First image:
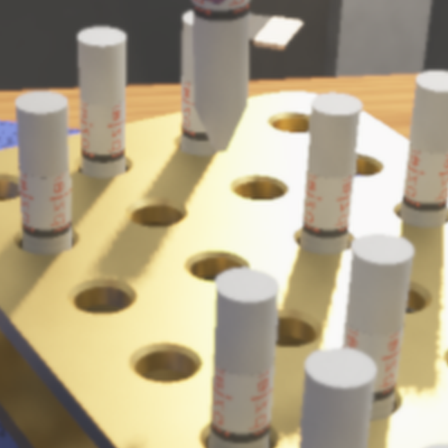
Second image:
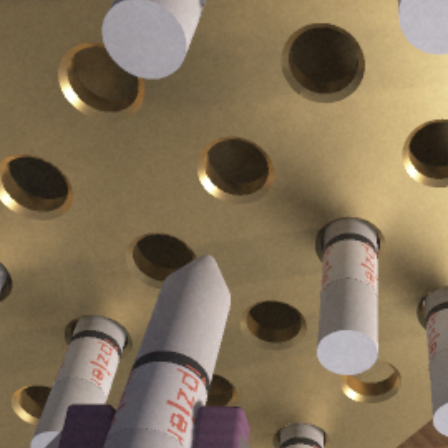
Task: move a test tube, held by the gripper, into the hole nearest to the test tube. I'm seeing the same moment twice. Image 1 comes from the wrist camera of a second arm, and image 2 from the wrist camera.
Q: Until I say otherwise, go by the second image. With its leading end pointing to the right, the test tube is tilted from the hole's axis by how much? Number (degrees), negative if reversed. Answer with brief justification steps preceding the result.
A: Leading end at x=207, y=261
30 mm back along its center line: x=171, y=377
If it were straight, that would be at x=178, y=382
The difference has a component of 8.2 px to the left
At about 6.98 px/mm, that's 8.2 / 6.98 = 1.2 mm
Its back end leans asin(1.2 / 30) = 2° that way, so its leading end points to the right
=> 2

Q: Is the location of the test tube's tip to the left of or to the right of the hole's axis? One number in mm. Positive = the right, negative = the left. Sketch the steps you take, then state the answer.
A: Leading end at x=207, y=261, hole at x=235, y=171
Gap along the axis ≈ 29.4 mm
Pushed straight in, it lands at x=227, y=172
Its miss has a component of 7.4 px to the left
Scale that way ≈ 5.18 px/mm
Offset = 7.4 / 5.18 = 1.4 mm
=> -1.4

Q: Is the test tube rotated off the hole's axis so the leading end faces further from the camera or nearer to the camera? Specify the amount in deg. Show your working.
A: If it were straight, the test tube would be seen about 38° from end-on
It's seen about 37° from end-on
Its back end leans 38 - 37 = 1° nearer to the camera, so its leading end points further from the camera
=> 1° further
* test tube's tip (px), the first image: x=221, y=150
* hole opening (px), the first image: x=217, y=266
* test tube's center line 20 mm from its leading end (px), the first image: x=221, y=61
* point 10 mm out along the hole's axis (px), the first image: x=219, y=227
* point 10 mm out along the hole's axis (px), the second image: x=229, y=198
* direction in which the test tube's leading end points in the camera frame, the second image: [-0.01, -0.65, 0.76]
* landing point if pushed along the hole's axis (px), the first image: x=216, y=269
